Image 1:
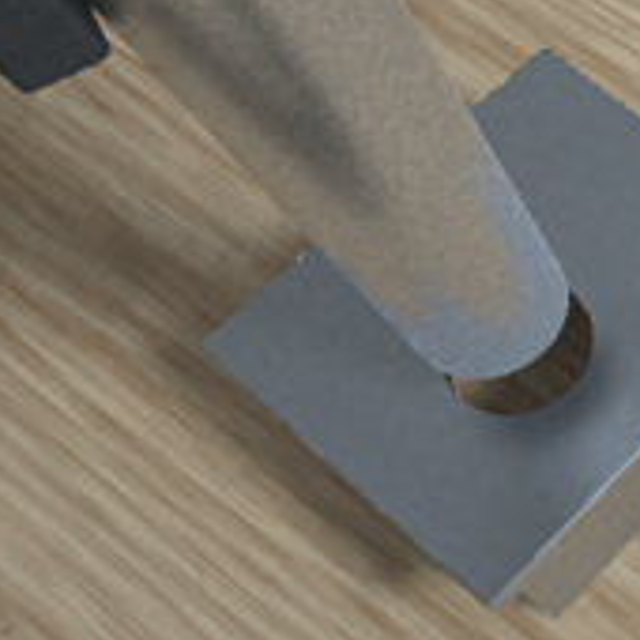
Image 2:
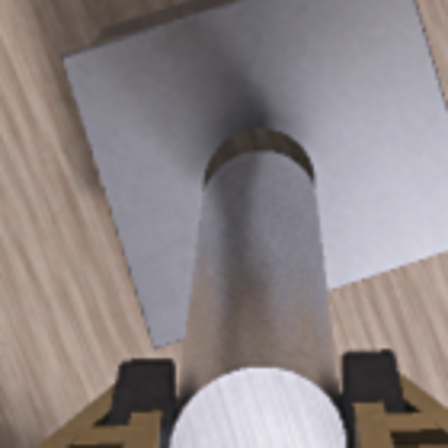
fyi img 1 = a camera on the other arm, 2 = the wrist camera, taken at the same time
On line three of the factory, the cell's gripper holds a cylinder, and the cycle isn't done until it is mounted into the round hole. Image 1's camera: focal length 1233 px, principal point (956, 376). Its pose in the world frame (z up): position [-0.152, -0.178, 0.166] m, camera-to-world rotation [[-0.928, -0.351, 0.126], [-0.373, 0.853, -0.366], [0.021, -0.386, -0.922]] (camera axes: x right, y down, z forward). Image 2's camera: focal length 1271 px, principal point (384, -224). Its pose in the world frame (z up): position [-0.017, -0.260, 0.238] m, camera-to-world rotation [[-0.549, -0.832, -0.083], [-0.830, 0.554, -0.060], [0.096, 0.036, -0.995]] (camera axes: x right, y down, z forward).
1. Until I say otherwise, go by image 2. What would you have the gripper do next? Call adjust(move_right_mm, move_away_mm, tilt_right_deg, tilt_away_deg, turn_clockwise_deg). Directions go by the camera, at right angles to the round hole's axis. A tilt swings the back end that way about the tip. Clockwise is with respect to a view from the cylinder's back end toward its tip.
adjust(0.0, 0.0, 0, 0, 0)
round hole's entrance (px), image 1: (517, 345)
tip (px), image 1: (487, 305)
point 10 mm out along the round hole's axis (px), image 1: (491, 310)
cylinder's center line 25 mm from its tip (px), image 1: (403, 192)
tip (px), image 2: (259, 208)
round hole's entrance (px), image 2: (259, 183)
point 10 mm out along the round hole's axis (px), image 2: (259, 205)
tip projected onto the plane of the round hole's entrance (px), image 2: (259, 183)
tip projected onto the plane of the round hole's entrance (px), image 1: (517, 345)
